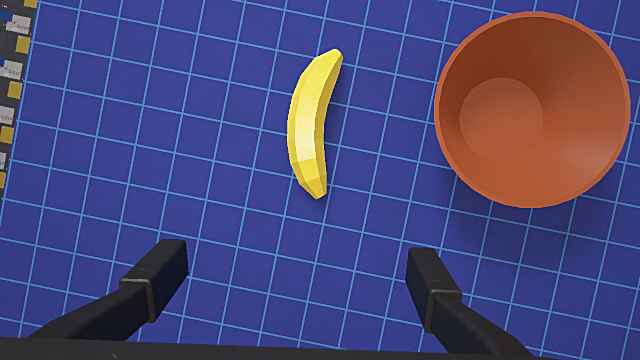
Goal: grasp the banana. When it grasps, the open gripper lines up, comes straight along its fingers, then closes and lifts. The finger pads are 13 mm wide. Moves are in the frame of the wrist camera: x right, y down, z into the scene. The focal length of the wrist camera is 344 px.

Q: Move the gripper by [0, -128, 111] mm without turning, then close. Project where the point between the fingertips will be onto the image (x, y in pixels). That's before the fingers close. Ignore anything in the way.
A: [307, 44]

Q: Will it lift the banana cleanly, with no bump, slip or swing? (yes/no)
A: no
